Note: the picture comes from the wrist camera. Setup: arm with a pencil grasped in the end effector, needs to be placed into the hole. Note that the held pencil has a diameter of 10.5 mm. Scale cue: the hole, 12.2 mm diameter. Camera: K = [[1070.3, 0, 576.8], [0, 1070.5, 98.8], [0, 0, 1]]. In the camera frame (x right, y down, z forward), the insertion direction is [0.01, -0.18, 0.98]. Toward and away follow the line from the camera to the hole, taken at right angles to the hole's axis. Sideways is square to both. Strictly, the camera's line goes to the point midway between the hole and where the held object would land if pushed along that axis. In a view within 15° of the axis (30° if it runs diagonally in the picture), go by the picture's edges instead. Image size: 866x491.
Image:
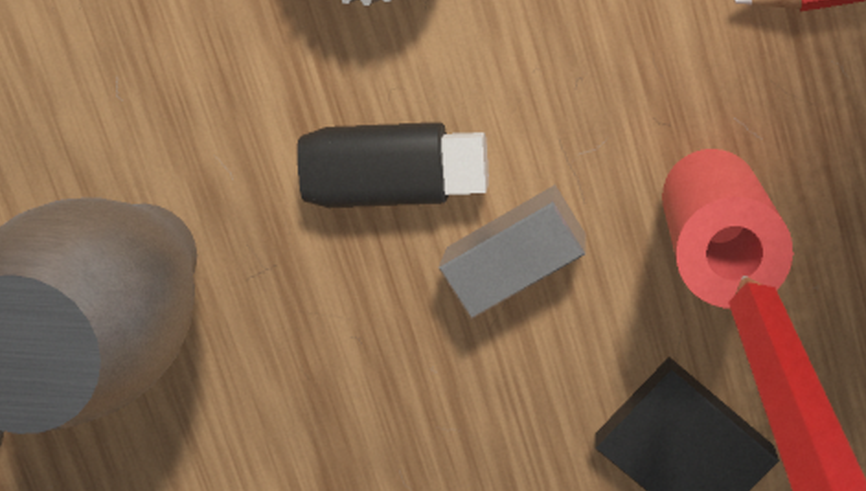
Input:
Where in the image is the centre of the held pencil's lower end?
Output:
(744, 278)
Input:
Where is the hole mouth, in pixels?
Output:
(734, 253)
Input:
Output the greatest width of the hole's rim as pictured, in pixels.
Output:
57
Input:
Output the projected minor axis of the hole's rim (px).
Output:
54
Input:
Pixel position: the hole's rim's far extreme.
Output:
(745, 278)
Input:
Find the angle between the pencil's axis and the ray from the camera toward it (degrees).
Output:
22
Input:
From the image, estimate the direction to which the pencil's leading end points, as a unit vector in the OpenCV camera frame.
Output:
[0.01, -0.19, 0.98]
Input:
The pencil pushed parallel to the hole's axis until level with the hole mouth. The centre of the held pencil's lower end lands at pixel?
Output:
(733, 253)
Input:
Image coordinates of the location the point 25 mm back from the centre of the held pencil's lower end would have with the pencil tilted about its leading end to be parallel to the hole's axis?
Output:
(764, 326)
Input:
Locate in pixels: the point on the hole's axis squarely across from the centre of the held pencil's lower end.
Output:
(744, 277)
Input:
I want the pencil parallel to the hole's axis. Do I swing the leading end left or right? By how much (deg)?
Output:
0 degrees
